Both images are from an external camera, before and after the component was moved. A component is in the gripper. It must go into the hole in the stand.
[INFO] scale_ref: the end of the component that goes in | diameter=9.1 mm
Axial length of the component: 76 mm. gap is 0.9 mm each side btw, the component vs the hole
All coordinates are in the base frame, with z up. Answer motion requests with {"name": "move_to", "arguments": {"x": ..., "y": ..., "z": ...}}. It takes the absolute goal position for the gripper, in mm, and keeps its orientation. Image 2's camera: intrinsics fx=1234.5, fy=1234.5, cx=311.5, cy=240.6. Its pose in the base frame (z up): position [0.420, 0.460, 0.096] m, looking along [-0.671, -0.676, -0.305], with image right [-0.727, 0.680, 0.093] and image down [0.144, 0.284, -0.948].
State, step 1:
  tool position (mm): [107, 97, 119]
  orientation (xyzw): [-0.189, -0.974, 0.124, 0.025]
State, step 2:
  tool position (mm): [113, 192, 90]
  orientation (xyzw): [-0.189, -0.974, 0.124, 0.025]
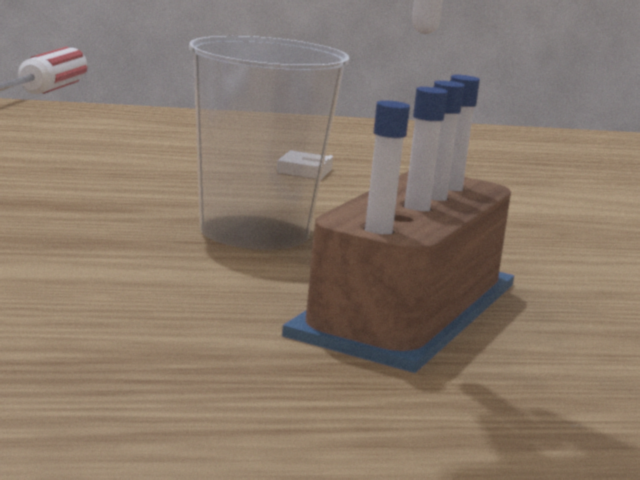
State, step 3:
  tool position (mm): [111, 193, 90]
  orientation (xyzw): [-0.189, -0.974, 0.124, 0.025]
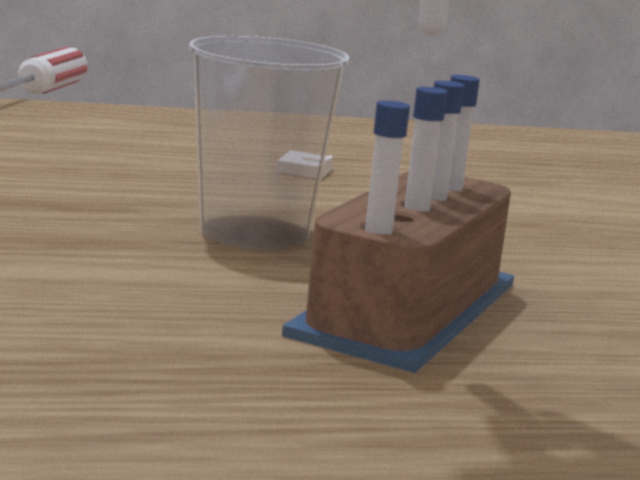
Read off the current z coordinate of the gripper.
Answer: 90 mm
